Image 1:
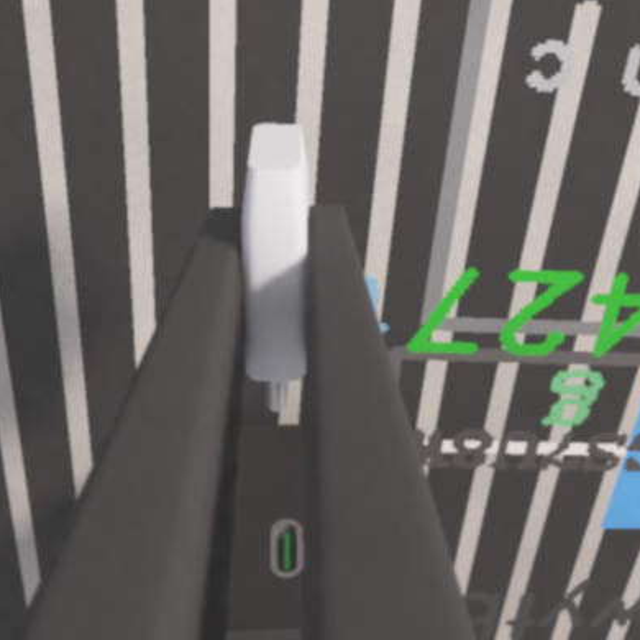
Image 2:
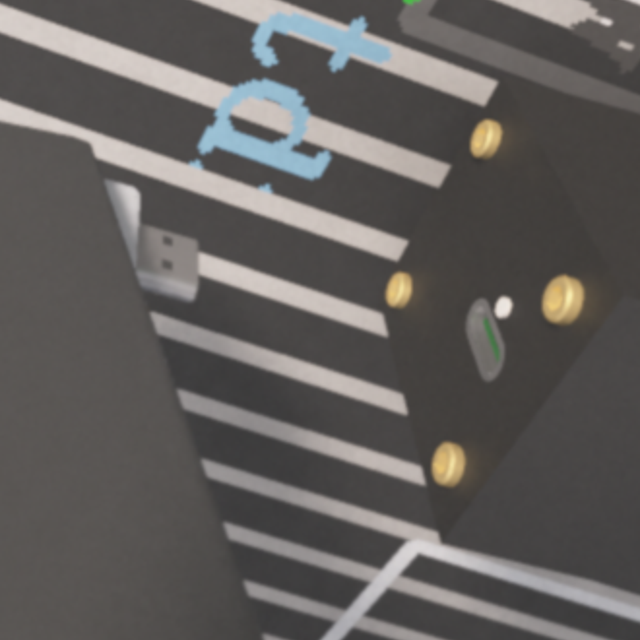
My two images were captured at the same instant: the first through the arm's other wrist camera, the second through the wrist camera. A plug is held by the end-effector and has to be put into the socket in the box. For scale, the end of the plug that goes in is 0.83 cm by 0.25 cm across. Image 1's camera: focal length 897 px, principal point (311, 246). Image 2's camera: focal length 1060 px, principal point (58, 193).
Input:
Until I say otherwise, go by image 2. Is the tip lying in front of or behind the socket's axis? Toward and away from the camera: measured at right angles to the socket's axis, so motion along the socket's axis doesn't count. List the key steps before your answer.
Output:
Image 2: tip at (195, 271), socket at (484, 338)
Image 1: tip at (277, 390), socket at (286, 547)
Let g be the gap along the axis, d the offset away from image 2's camera, and s the offset downward in image 2
s ≈ 0.7 mm
In image 2 it looks 26.9 mm out along the axis: 0.89 g + 0.45 d = 26.9
In image 1 it looks 0.0 mm across the axis (right is positive): -0.56 d - 0.83 s = 0.0
Solving: g = 30.7 mm, d = -1.0 mm
So: in front
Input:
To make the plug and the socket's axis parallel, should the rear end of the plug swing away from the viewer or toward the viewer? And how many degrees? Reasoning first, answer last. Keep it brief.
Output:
Tip at (195, 271)
10 mm back along its center line: (98, 243)
If it were straight, that would be at (97, 246)
The difference has a component of 0.3 px toward the viewer
At about 1.19 px/mm, that's 0.3 / 1.19 = 0.3 mm
Its rear end leans asin(0.3 / 10) = 2° that way, so its tip points away from the viewer
So: away, 2°
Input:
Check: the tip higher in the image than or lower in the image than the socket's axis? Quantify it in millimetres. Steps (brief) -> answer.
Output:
Tip at (195, 271), socket at (484, 338)
Gap along the axis ≈ 30.7 mm
Pushed straight in, it lands at (488, 346)
Its miss has a component of 6.8 px toward the bottom of the picture
Scale that way ≈ 9.94 px/mm
Offset = 6.8 / 9.94 = 0.7 mm
So: lower, 0.7 mm
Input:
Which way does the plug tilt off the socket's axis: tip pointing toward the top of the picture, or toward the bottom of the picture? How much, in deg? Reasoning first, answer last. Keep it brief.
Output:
Tip at (195, 271)
10 mm back along its center line: (98, 243)
If it were straight, that would be at (97, 246)
The difference has a component of 3.3 px toward the top of the picture
At about 10.27 px/mm, that's 3.3 / 10.27 = 0.3 mm
Its rear end leans asin(0.3 / 10) = 2° that way, so its tip points toward the bottom of the picture
So: down, 2°
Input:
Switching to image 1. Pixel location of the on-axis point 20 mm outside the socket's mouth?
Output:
(280, 445)
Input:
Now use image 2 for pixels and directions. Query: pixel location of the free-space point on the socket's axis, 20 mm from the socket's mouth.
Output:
(297, 290)
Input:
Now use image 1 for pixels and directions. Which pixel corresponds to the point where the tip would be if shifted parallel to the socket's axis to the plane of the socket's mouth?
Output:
(287, 554)
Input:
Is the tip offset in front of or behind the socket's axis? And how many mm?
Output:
in front, 1.3 mm
